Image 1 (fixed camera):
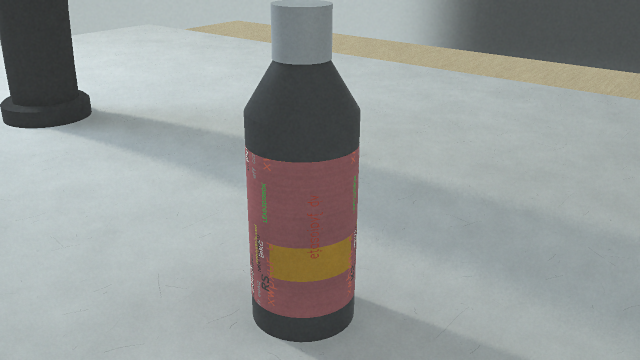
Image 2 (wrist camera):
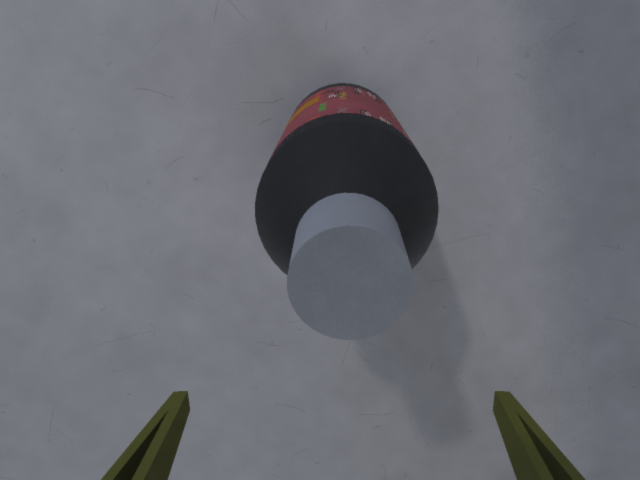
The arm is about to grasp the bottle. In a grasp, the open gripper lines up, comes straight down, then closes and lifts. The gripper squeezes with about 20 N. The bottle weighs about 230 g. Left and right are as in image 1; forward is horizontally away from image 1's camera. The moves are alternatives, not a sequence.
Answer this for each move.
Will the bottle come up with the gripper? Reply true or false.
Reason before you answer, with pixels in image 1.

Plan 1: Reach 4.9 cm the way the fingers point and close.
Open fingertips: (258, 87) and (370, 69)
Their height above the table: 13.4 cm
Way in: clear.
The fingers overlap it by 0.3 cm from their tips.
They meet a corner or a slope.
That's too steep for friction to hold.
Answer: false

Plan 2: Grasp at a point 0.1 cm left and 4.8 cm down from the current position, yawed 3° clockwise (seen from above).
Open fingertips: (255, 86) and (371, 69)
Their height above the table: 13.5 cm
Way in: clear.
The fingers overlap it by 0.3 cm from their tips.
They meet a corner or a slope.
That's too steep for friction to hold.
Answer: false

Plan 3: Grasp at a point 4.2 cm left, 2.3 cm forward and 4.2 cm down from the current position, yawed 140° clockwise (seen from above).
Open fingertips: (202, 66) and (252, 41)
Their height above the table: 14.1 cm
Way in: clear.
Between the pads: nothing. They close 1.9 cm to the side of it.
Answer: false
